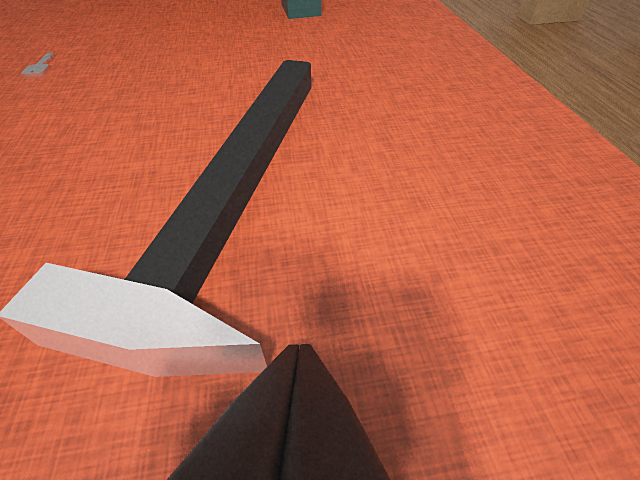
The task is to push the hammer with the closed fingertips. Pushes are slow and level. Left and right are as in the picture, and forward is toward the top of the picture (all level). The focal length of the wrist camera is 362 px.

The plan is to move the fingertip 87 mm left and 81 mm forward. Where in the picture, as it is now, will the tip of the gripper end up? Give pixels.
[155, 217]

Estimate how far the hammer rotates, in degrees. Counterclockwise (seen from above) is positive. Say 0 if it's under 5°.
42
